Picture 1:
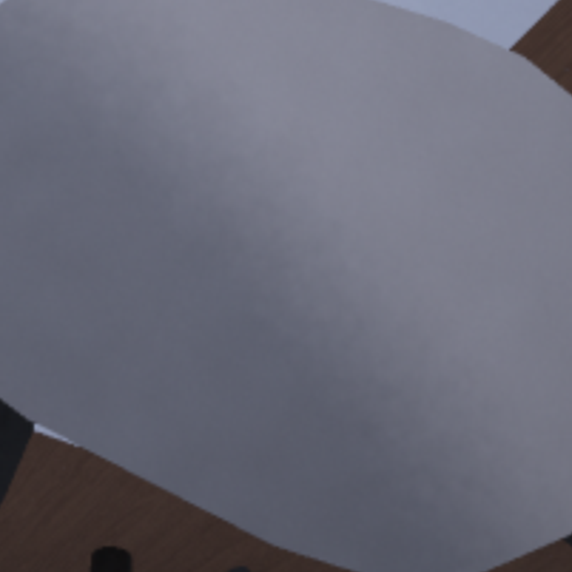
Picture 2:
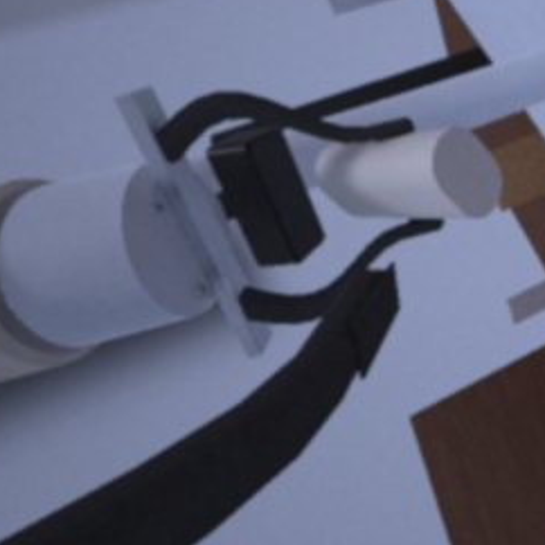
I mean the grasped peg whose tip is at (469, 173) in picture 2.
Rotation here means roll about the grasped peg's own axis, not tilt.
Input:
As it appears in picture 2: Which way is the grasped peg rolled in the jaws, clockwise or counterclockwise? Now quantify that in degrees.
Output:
Counterclockwise, 24°
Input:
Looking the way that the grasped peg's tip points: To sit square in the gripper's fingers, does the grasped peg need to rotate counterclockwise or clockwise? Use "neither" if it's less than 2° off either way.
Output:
Counterclockwise
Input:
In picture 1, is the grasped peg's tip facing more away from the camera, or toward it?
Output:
Away
